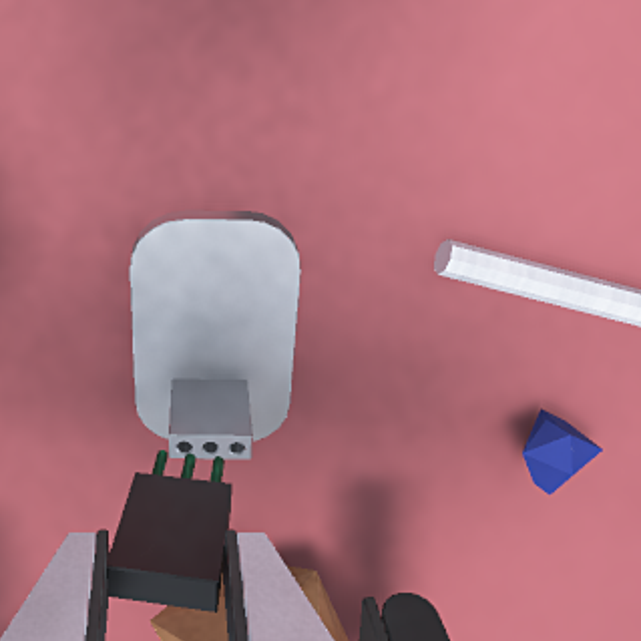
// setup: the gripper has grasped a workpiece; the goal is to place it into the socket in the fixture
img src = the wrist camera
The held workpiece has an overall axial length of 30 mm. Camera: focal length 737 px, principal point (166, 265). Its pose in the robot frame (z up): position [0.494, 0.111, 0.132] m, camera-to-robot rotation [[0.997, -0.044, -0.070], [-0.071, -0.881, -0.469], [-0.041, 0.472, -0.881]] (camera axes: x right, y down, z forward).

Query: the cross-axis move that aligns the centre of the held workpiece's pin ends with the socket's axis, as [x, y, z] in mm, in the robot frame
[3.4, -6.2, 0.0]

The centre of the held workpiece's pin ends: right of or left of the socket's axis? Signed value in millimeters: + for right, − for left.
-3.7

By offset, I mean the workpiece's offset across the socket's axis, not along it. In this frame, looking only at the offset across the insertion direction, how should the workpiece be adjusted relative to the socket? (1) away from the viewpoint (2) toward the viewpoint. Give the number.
1

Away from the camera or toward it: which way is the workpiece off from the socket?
toward

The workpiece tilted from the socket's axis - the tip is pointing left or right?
Right

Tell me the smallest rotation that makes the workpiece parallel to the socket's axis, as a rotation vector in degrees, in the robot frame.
[5, 7, 0]

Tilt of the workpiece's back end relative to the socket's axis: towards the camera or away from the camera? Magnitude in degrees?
4 degrees towards

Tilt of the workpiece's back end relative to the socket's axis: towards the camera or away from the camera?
Towards

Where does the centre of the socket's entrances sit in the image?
(210, 448)

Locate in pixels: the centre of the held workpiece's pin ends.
(190, 457)

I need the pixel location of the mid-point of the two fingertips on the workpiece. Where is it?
(166, 553)

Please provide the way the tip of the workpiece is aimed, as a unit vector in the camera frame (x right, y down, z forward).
[0.17, -0.40, 0.90]

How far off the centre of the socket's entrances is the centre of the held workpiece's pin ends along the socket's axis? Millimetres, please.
9.1 mm

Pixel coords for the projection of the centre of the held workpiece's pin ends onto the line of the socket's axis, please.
(211, 483)

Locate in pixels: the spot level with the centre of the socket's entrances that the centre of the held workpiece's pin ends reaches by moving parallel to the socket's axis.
(191, 424)

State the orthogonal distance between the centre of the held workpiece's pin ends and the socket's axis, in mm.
7.1
